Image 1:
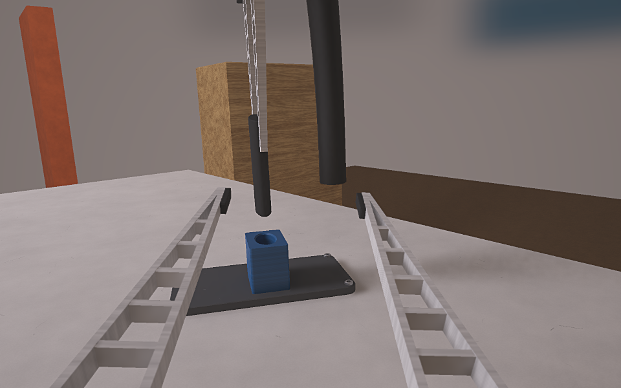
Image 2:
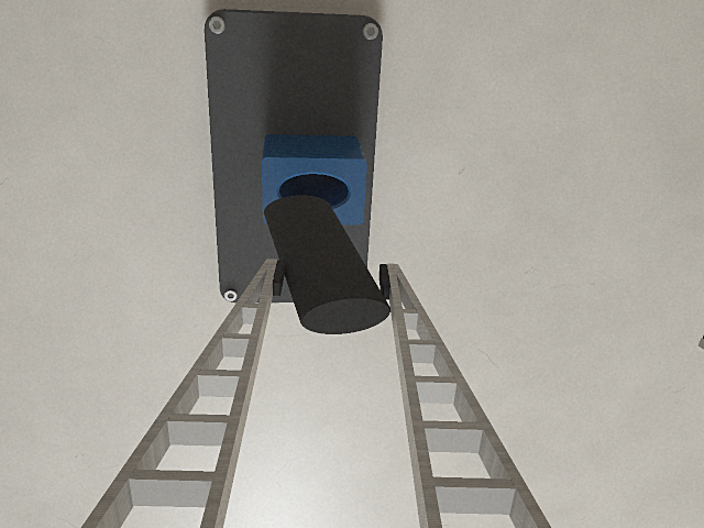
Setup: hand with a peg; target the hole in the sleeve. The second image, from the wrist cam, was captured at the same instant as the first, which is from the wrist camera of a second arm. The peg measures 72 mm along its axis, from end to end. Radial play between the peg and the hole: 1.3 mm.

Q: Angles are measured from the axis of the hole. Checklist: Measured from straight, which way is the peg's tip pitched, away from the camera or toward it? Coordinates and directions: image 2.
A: The tip is pitched 3° toward the camera.
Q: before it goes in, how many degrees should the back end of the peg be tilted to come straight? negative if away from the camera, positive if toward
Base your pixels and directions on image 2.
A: +3°
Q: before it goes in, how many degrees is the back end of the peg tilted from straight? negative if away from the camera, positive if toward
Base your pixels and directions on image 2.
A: -3°
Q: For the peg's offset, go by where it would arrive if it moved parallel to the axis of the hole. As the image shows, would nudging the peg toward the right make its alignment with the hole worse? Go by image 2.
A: No
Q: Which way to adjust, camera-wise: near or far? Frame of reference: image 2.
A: Far.
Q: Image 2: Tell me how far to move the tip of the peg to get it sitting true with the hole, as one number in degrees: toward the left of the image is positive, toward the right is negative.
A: -10°
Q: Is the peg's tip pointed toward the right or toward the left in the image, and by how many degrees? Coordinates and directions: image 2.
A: Toward the left, 10°
